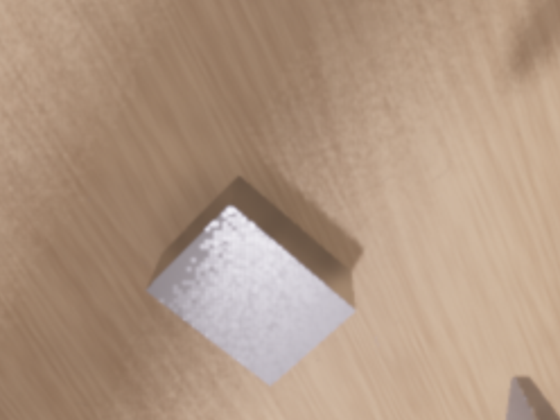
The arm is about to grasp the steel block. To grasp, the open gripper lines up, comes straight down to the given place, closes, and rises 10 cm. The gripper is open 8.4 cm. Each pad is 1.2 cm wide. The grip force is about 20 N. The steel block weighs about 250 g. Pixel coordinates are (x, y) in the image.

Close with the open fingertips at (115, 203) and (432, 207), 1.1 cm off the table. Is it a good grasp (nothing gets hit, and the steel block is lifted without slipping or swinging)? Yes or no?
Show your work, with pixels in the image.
Way in: clear.
The fingers overlap it by 1.0 cm from their tips.
They meet a corner or a slope.
That's too steep for friction to hold.
Answer: No
